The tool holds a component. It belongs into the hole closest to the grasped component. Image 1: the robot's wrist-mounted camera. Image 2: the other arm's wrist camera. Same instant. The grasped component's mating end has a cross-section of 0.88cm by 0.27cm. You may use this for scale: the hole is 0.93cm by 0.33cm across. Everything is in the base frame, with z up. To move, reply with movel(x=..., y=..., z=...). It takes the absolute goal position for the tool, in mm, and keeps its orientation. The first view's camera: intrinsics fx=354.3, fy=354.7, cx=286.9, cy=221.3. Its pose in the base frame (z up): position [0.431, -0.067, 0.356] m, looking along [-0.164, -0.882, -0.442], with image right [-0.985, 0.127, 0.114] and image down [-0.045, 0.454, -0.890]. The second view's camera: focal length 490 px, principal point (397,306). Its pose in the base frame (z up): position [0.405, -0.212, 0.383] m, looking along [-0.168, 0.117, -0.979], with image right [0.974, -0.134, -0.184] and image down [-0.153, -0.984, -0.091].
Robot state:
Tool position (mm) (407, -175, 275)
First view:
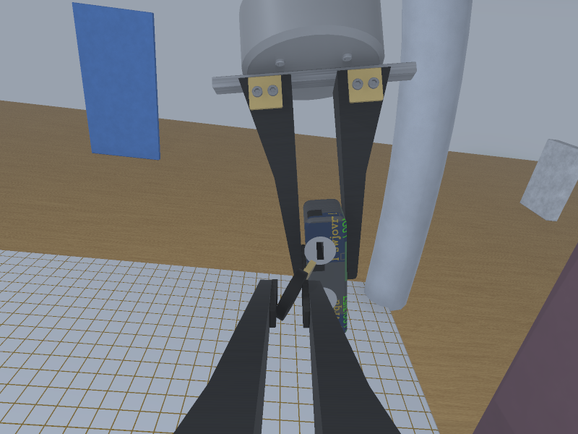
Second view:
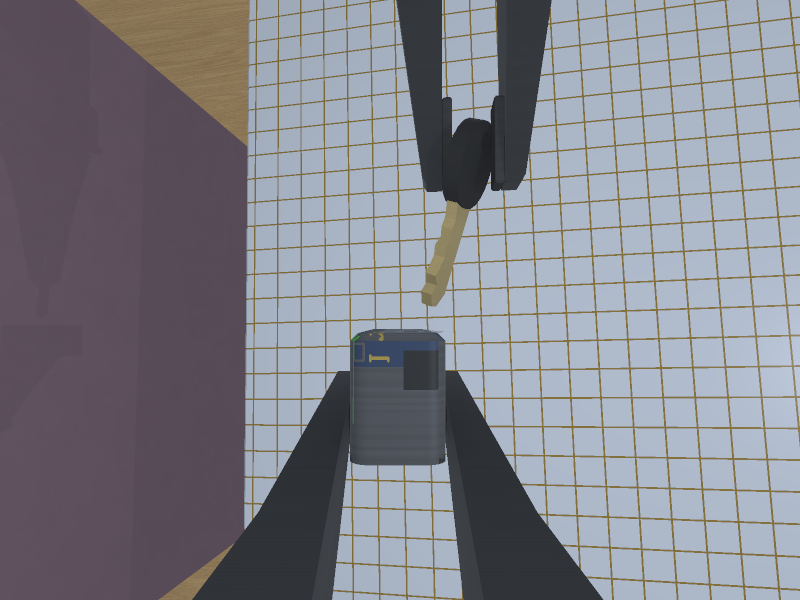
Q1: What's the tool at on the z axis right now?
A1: 275 mm
